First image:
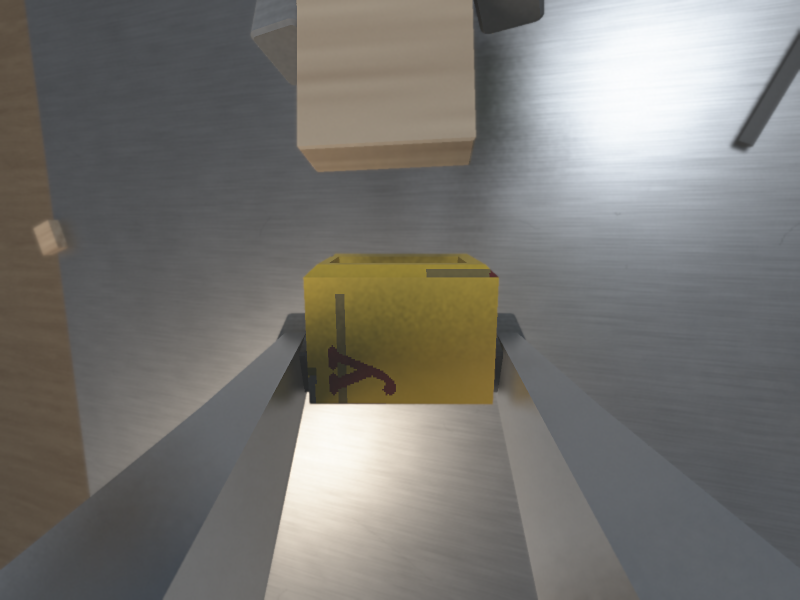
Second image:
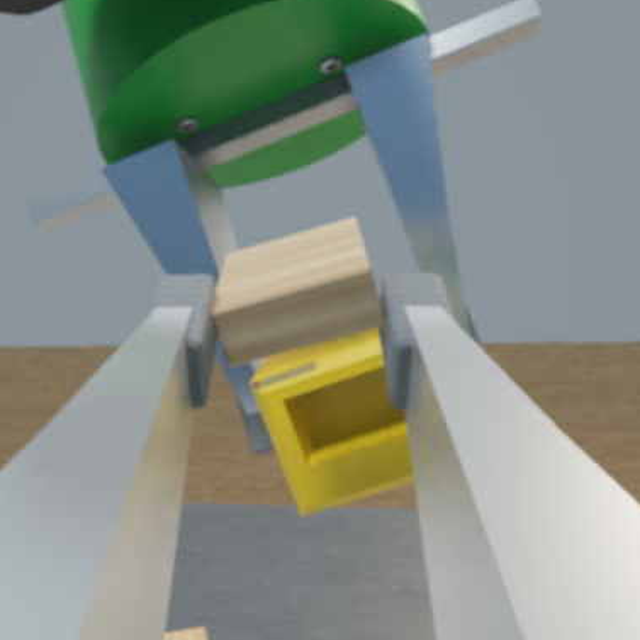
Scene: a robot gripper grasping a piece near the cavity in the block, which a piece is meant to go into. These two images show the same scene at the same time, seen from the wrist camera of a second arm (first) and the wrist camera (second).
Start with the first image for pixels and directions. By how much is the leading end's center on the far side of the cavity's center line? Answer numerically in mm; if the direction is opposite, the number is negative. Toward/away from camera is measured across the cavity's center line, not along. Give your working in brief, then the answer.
The first image: leading end at (388, 157), cavity at (398, 259)
The second image: leading end at (297, 258), cavity at (362, 411)
Let g be the gap along the axis, d the offset away from the first image's camera, and s the offset to the right in the first image
s ≈ -1.4 mm
In the first image it looks 12.5 mm out along the axis: 0.99 g + 0.1 d = 12.5
In the second image it looks -22.3 mm out along the axis: 0.29 g + 0.87 d + 0.4 s = -22.3
Solving: g = 15.7 mm, d = -30.2 mm
So: -30.2

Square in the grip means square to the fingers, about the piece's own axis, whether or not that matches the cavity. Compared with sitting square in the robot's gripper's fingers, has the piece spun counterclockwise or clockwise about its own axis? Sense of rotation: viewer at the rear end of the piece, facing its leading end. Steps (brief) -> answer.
Across its leading end, its midline runs from (307, 161) to (472, 153)
Square in the fingers, that would run from (317, 170) to (471, 143)
So it's rolled about 17° counterclockwise
So: counterclockwise

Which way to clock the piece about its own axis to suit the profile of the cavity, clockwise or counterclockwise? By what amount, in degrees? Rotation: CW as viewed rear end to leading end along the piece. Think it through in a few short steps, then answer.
Across its leading end, its midline runs from (307, 161) to (472, 153)
Matched to the cavity, that would run from (305, 158) to (472, 156)
So it's rolled about 5° clockwise
So: counterclockwise, 5°

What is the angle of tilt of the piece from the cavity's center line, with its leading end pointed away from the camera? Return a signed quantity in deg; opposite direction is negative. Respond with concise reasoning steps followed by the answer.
If it were straight, the piece would be seen about 97° from end-on
It's seen about 112° from end-on
Its rear end leans 112 - 97 = 15° away from the camera, so its leading end points toward the camera
So: -15

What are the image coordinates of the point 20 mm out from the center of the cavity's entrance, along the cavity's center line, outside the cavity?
(398, 155)

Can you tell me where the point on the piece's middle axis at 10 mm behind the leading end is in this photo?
(387, 79)

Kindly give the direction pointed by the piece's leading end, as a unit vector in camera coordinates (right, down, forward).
[0.01, 1.00, -0.05]

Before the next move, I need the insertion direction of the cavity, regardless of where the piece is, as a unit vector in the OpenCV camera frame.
[0.00, 0.98, 0.20]

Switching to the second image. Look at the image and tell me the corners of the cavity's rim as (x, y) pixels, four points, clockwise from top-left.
(282, 400), (418, 353), (444, 422), (308, 466)

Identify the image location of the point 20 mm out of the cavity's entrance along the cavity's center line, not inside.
(360, 451)

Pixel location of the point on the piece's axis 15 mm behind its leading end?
(297, 293)

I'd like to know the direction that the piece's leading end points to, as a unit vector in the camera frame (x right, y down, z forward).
[0.03, -0.32, 0.95]

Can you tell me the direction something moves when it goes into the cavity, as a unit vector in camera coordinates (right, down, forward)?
[0.14, -0.09, 0.99]

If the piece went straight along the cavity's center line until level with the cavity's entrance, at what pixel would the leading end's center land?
(307, 250)

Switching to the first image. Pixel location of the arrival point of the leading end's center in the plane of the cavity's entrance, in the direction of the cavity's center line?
(389, 283)
